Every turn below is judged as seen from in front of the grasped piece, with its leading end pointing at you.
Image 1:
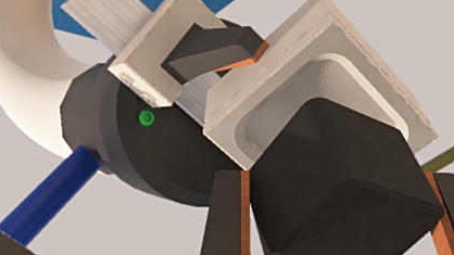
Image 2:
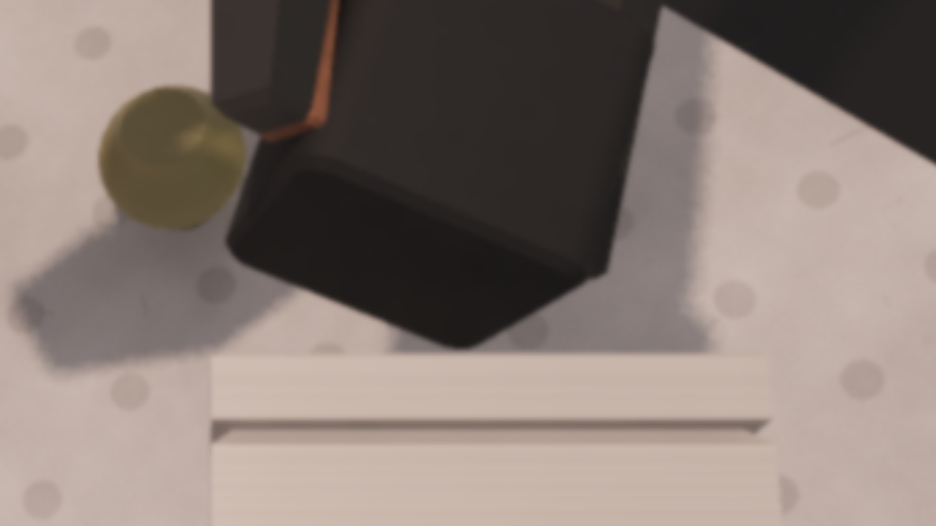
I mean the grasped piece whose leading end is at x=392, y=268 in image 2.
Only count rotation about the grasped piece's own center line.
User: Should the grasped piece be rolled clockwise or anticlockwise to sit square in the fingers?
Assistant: clockwise
